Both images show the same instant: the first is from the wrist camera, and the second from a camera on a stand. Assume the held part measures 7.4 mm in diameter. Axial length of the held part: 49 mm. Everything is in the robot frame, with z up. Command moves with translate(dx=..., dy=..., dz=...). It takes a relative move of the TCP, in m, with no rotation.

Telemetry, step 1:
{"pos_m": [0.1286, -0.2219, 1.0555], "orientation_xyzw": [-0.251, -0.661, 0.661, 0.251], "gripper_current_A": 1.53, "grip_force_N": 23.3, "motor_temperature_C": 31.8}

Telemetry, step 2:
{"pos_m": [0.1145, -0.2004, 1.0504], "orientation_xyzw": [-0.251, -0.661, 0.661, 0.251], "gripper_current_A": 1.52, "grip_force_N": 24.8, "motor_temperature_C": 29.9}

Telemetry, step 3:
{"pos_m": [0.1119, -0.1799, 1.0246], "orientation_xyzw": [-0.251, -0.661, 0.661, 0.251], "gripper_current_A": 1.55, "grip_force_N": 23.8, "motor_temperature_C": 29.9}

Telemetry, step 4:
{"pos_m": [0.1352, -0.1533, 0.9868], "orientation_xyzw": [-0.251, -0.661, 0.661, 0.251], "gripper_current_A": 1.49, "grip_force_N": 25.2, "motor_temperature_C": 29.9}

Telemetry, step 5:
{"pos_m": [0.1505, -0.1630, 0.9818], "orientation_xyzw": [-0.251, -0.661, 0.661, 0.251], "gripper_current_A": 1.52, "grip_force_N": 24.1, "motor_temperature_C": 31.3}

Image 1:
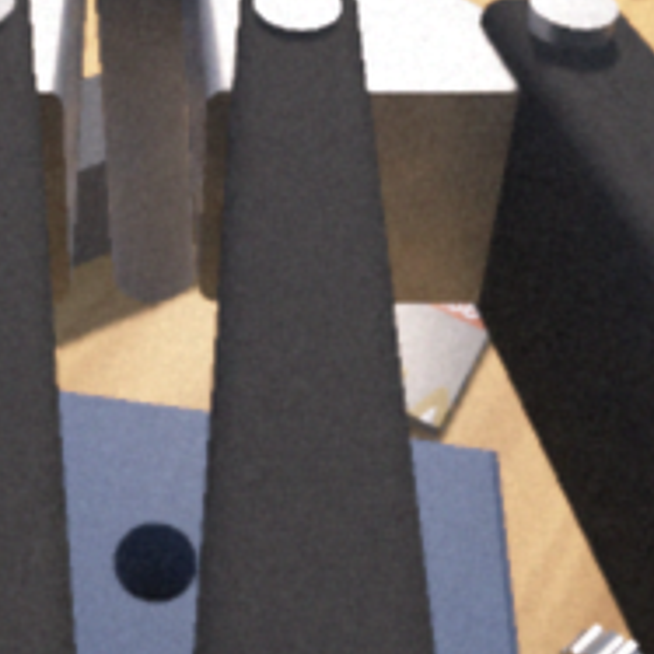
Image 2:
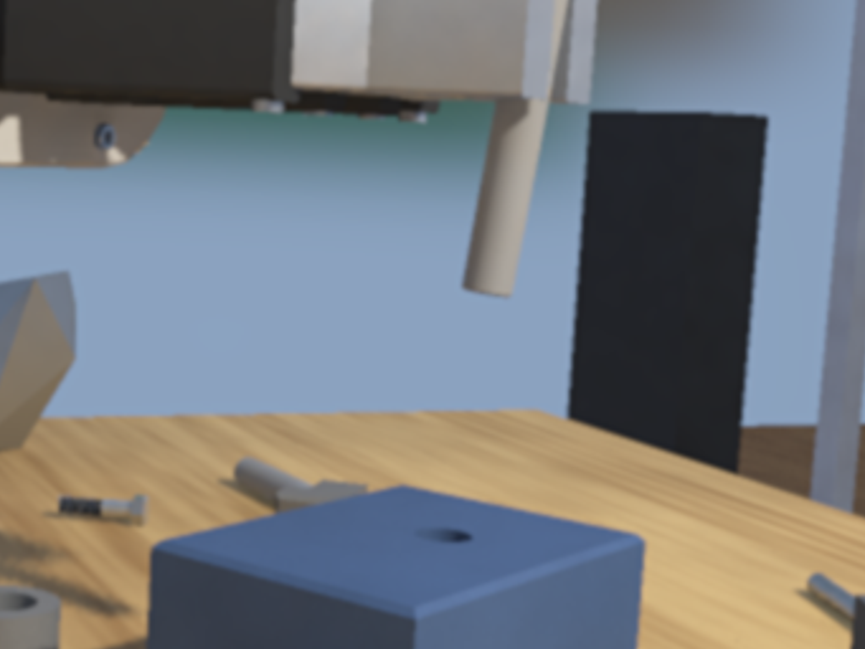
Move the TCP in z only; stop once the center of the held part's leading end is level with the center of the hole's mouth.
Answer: translate(dx=0.0000, dy=0.0000, dz=-0.0365)
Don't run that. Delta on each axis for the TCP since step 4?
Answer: [0.0153, -0.0097, -0.0050]
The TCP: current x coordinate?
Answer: 0.1505
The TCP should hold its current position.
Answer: translate(dx=0.0000, dy=0.0000, dz=0.0000)
